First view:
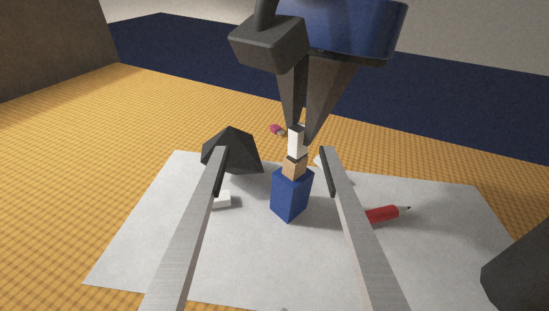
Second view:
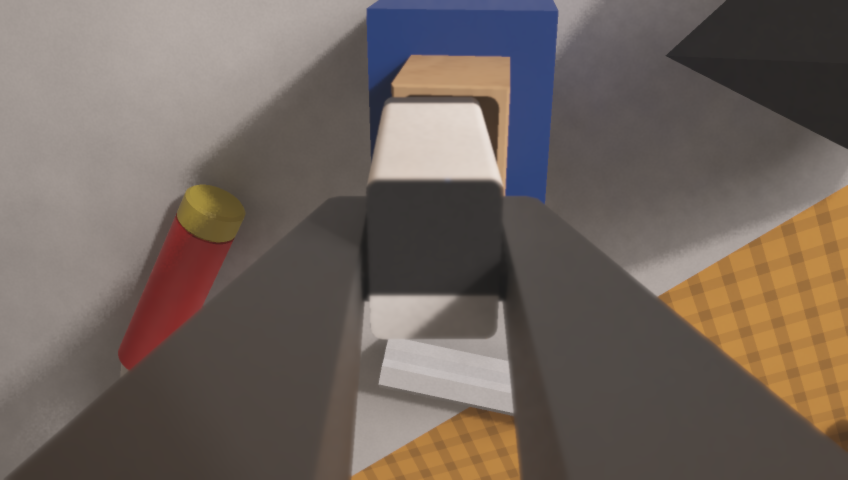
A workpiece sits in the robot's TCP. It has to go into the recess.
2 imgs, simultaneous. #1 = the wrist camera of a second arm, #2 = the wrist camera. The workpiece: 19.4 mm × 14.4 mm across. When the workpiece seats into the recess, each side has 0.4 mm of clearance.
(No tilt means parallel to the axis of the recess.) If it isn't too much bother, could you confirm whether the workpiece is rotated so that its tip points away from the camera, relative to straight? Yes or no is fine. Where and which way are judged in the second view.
Yes
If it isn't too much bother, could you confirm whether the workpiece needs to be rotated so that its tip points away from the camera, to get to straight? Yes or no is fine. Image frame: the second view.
No
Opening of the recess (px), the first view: [296, 156]
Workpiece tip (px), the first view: [297, 156]
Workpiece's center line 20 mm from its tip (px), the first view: [298, 141]
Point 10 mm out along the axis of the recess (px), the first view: [297, 150]
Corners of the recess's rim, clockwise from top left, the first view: [285, 157], [296, 150], [306, 156], [295, 164]
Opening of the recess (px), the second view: [449, 158]
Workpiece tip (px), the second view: [431, 159]
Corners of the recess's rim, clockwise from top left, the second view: [400, 94], [499, 96], [494, 219], [402, 215]
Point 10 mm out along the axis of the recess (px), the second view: [444, 179]
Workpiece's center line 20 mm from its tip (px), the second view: [432, 205]
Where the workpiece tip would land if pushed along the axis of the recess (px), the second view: [433, 152]
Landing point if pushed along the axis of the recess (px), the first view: [297, 158]
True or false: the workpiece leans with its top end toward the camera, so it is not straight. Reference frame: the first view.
False
